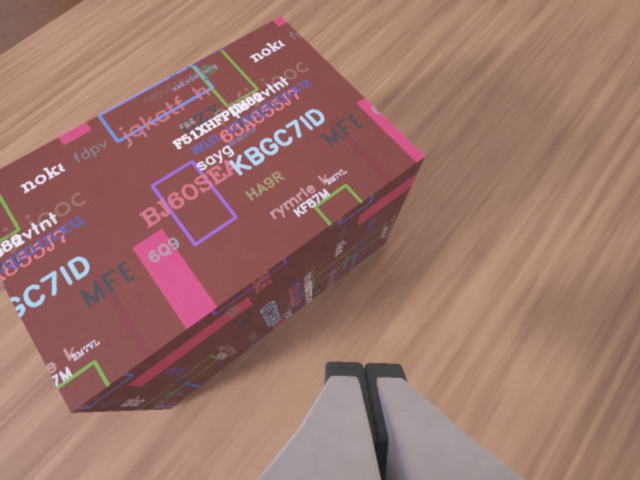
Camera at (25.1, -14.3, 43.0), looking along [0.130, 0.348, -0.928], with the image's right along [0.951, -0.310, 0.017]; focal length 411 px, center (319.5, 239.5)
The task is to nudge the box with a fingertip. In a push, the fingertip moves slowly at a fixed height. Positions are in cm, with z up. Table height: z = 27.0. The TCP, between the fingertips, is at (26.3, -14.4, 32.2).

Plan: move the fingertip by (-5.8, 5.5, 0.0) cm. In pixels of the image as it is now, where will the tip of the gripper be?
(96, 257)

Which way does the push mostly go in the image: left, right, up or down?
left

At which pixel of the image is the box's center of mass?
(222, 224)

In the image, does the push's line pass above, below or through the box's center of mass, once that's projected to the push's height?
Below it

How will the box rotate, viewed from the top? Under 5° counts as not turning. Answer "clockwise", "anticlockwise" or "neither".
clockwise

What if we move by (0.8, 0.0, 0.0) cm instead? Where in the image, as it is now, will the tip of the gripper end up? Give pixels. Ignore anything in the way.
(390, 381)
